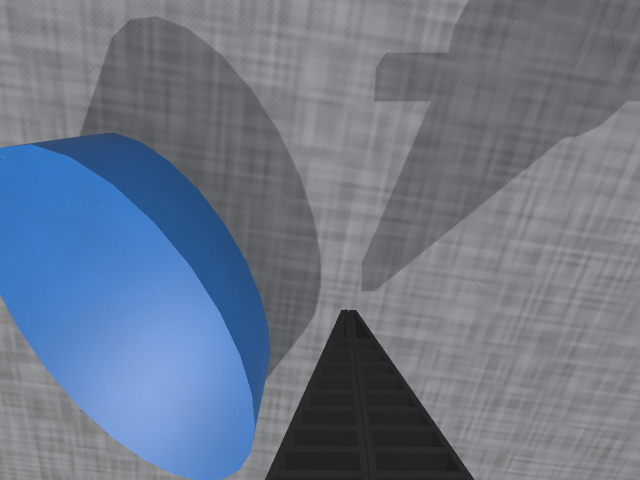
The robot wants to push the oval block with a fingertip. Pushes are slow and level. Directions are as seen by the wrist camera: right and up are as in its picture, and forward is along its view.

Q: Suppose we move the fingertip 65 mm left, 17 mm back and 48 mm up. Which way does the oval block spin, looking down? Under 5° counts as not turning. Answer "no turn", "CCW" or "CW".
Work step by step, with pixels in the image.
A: The push goes from (348, 324) to (164, 197).
In the image, it goes mostly left.
The center of mass is at (157, 309). Projected to the push's height, it's at (162, 303).
The push's line passes above the center of mass.
Pushing left, above the center of mass, turns it counterclockwise.
Answer: CCW
